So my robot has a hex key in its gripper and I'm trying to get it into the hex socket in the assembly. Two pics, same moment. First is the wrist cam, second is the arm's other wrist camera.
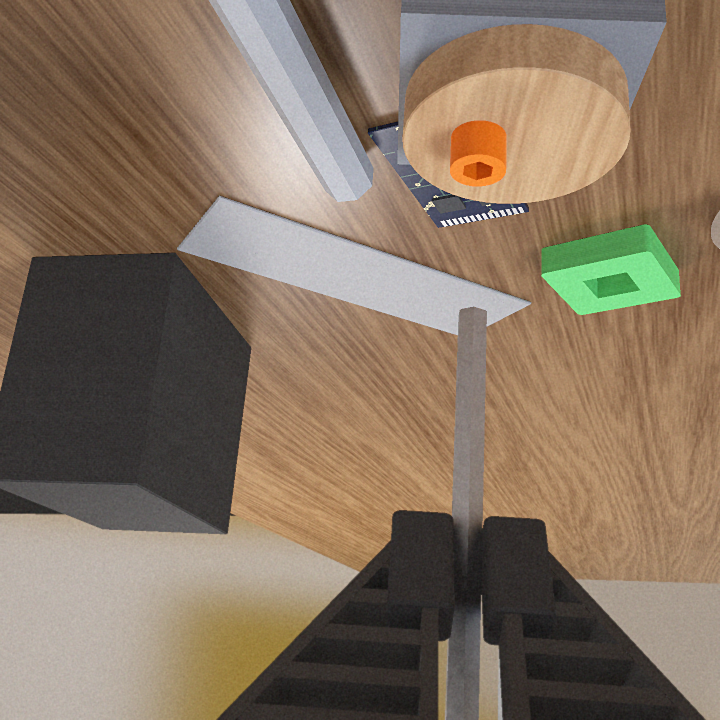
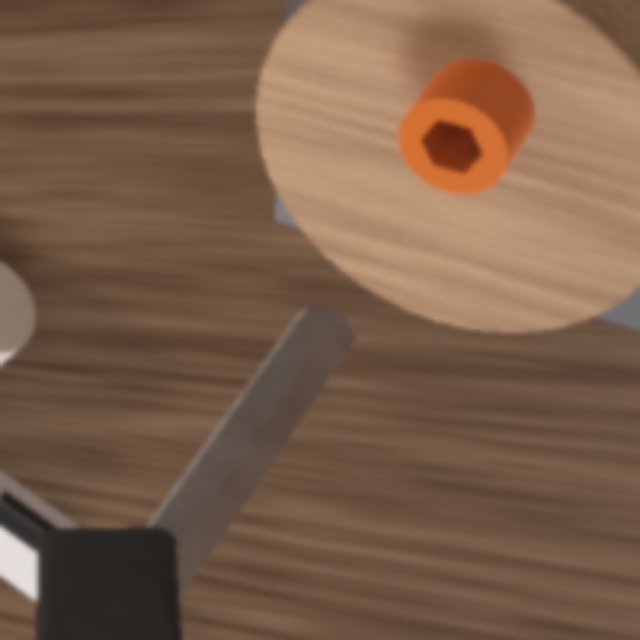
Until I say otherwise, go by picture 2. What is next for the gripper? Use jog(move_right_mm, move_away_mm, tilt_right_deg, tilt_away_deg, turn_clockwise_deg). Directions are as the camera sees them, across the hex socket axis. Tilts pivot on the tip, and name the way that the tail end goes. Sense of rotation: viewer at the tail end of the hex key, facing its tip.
jog(0.0, 0.3, 0, 0, 0)
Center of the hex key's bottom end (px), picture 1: (472, 312)
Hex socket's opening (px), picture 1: (477, 171)
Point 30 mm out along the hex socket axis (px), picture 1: (474, 312)
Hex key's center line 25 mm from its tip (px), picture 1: (469, 446)
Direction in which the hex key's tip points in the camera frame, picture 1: [0.07, -0.93, 0.36]
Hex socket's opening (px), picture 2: (451, 147)
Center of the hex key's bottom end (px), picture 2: (326, 326)
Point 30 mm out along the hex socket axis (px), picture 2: (325, 328)
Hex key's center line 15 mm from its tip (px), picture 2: (252, 433)
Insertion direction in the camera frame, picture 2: [0.55, -0.56, 0.62]
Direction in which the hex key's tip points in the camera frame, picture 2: [0.55, -0.56, 0.62]
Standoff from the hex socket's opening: 30.0 mm
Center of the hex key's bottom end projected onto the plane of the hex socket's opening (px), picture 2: (452, 144)
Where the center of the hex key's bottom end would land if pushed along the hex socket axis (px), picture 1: (476, 170)
